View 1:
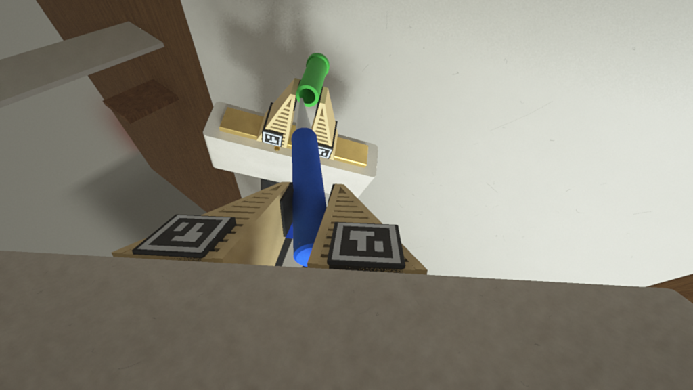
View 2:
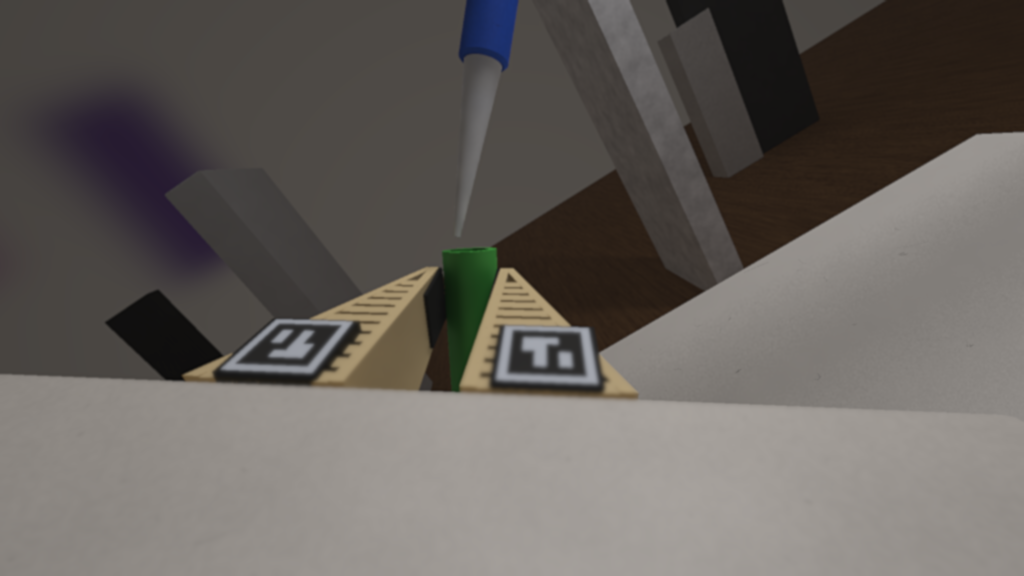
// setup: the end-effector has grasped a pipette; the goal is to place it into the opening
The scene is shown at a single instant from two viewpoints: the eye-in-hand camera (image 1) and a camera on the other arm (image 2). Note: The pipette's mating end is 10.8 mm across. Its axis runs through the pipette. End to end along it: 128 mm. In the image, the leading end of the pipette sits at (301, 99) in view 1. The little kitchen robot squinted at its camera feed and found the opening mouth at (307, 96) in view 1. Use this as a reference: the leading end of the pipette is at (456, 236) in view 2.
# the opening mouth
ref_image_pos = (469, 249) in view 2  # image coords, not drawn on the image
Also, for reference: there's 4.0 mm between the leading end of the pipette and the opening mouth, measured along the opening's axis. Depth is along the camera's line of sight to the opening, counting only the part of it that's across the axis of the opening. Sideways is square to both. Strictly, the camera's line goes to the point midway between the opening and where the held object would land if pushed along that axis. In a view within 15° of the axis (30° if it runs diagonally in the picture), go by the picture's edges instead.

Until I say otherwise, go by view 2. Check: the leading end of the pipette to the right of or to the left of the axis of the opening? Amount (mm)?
3.4 mm left
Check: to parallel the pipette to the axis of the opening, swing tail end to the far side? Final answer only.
no
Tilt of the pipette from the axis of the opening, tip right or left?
left
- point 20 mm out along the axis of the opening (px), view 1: (302, 111)
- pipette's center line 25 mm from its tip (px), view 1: (302, 116)
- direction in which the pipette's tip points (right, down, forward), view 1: [-0.15, -0.69, 0.71]
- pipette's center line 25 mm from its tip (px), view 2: (469, 150)
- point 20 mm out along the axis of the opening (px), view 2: (465, 179)
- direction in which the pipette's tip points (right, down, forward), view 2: [-0.16, 0.98, 0.08]
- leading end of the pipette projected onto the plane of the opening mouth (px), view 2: (457, 250)
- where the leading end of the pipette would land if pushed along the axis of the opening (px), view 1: (302, 96)
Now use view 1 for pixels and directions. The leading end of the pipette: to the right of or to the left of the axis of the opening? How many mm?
3.1 mm left
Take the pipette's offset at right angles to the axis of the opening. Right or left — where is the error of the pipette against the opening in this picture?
Left
